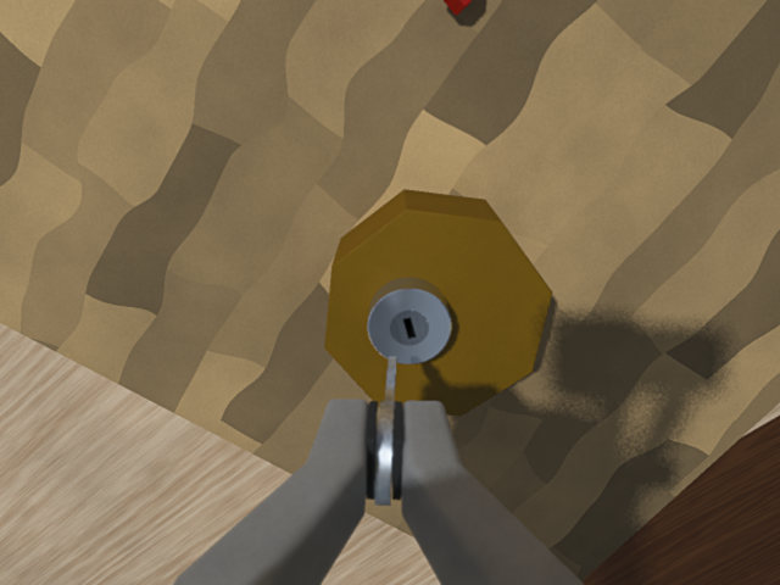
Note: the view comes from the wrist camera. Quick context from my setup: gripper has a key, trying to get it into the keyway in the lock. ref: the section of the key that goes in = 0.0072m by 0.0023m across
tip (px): (392, 359)
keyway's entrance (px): (409, 328)
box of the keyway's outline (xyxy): [402, 317, 416, 338]
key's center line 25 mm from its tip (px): (388, 407)
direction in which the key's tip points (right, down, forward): [0.04, -0.38, 0.92]
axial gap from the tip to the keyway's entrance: 20 mm
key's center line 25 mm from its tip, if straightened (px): (392, 406)

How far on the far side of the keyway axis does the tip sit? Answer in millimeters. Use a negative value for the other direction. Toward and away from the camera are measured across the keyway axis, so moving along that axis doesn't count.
1

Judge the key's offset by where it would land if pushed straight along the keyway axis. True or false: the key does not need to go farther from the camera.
True

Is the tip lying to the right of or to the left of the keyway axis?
left

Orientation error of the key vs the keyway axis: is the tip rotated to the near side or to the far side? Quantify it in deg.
near side, 1°

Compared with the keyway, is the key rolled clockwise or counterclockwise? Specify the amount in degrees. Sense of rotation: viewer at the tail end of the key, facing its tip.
clockwise, 17°

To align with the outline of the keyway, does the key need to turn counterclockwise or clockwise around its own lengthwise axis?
counterclockwise
